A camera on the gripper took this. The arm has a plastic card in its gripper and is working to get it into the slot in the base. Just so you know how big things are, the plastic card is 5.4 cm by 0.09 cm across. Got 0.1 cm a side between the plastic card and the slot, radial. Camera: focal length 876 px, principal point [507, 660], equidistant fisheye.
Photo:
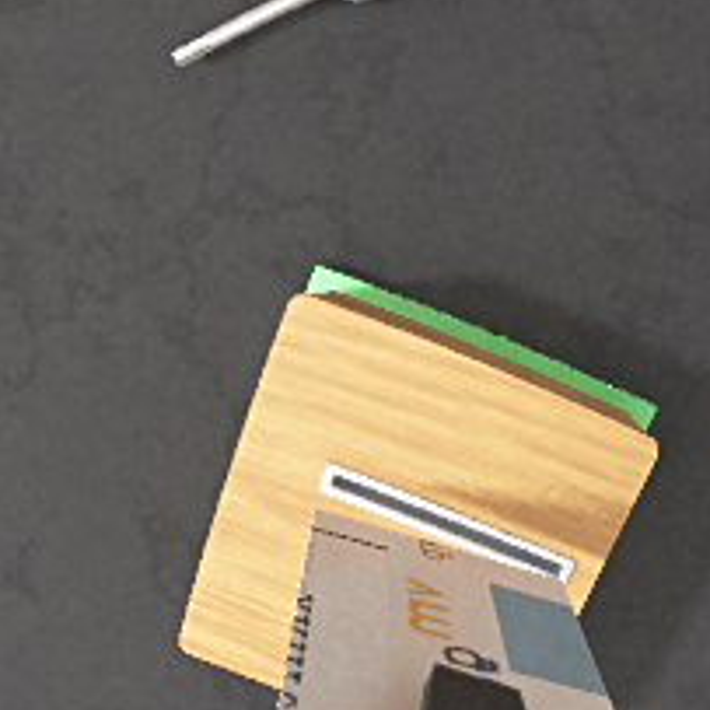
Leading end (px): [441, 545]
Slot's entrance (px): [448, 525]
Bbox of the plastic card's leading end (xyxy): [320, 509, 555, 581]
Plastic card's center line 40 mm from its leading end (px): [455, 643]
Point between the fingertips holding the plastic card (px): [462, 707]
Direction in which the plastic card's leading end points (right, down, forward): [-0.12, -0.52, 0.85]
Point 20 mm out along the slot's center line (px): [443, 553]

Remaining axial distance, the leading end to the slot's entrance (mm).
Can't tell exactly from this far: probably 8 to 29 mm. A closer look would settle it.
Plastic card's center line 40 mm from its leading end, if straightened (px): [428, 620]
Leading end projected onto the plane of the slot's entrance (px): [445, 523]

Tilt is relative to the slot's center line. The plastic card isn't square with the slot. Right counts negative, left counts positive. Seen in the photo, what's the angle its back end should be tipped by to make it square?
7°

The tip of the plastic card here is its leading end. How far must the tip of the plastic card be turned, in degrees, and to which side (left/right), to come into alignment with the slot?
7 degrees, right

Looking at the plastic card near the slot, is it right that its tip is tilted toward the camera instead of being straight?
Yes

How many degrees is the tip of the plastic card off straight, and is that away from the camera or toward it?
5°, toward the camera

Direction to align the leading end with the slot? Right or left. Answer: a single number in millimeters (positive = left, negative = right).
-0.7

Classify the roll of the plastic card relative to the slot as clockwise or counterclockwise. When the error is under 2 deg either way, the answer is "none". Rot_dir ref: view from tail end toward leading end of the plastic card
Counterclockwise
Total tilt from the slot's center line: 9 deg
